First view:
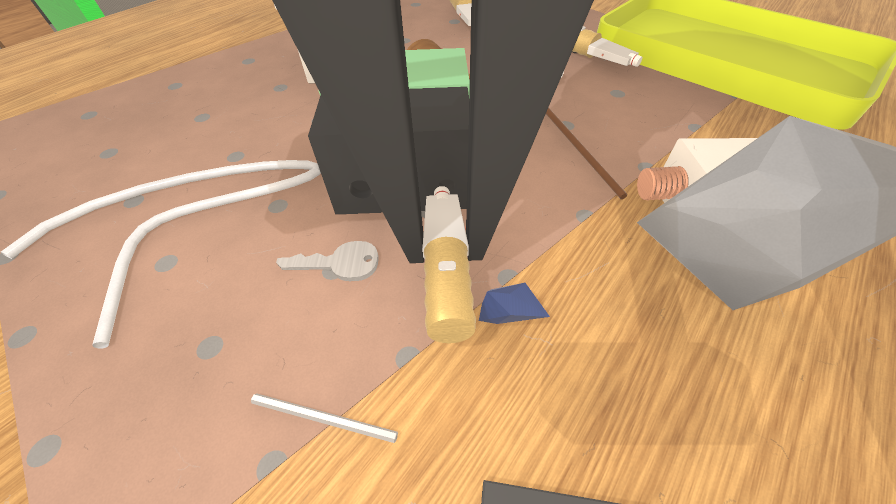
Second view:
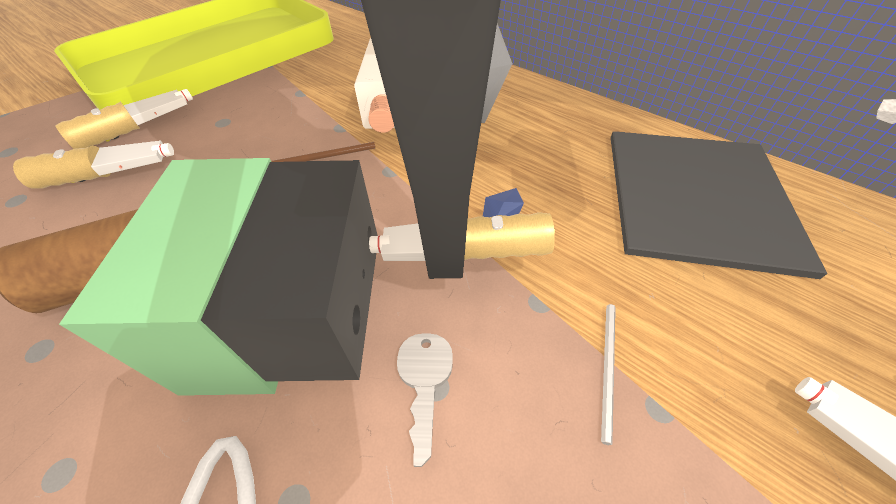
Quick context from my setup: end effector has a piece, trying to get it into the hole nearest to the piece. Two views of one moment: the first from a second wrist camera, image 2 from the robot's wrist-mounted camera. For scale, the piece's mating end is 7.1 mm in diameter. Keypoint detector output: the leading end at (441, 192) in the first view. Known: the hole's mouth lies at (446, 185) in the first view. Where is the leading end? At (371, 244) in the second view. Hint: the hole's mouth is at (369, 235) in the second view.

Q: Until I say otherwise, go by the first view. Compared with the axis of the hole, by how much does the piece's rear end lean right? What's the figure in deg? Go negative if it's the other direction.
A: +1
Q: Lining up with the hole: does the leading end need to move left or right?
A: right
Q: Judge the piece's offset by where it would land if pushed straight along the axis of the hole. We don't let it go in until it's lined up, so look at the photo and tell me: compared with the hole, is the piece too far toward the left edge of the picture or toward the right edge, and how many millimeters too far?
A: Toward the left edge, 2.4 mm
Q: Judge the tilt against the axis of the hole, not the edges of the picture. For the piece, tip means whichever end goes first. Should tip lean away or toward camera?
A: toward
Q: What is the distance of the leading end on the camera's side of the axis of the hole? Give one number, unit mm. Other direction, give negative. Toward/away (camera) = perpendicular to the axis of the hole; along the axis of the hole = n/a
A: -3.2
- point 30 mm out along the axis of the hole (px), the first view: (449, 235)
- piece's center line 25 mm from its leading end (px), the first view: (444, 230)
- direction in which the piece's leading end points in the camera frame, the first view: [-0.05, -0.74, 0.67]
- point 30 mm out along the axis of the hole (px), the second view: (443, 233)
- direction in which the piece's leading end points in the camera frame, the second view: [-1.00, 0.06, 0.04]
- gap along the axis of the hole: 0.3 mm
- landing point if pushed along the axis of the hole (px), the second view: (370, 244)
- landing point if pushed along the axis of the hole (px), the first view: (441, 191)
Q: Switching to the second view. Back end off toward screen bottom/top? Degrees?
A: Toward screen top, 2°
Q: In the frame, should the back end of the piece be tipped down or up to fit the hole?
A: down
